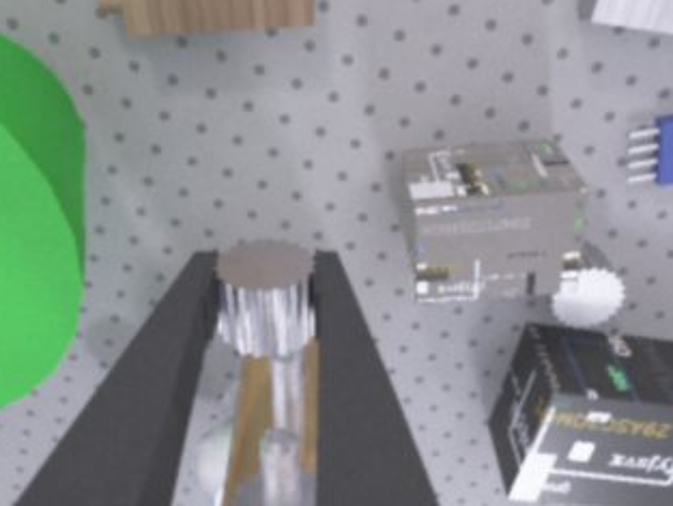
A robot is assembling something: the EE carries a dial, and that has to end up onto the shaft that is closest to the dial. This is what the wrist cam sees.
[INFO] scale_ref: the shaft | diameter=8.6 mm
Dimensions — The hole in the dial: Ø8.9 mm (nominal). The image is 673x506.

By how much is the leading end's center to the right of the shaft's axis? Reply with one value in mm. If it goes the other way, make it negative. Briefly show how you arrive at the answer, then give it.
Leading end at (269, 326), shaft at (285, 347)
Gap along the axis ≈ 6.5 mm
Pushed straight on, it lands at (270, 347)
Its miss has a component of 15.7 px left
Scale that way ≈ 3.98 px/mm
Offset = 15.7 / 3.98 = 3.9 mm
=> -3.9
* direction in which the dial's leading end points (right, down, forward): [0.00, 0.83, 0.56]
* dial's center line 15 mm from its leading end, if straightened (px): (266, 275)
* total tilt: 0°
